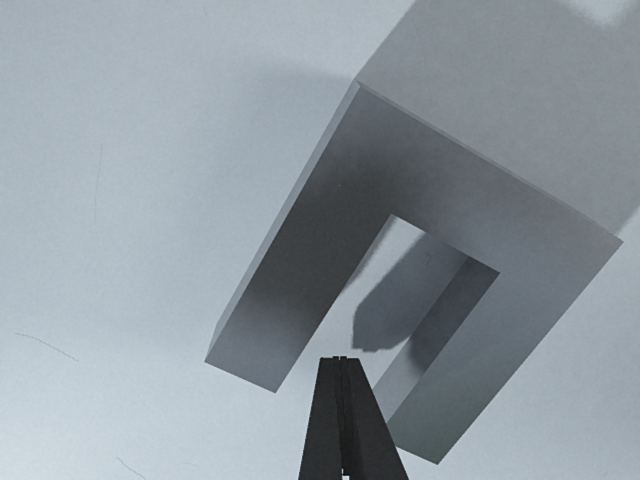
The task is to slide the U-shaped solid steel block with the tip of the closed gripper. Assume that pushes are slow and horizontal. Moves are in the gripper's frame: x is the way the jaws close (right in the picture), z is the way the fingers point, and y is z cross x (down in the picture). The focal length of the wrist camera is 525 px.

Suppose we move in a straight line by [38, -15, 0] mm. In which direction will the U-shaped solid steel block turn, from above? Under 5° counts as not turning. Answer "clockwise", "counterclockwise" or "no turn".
counterclockwise

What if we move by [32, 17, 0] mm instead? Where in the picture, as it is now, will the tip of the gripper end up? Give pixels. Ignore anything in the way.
[440, 423]

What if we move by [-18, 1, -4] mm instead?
[277, 386]
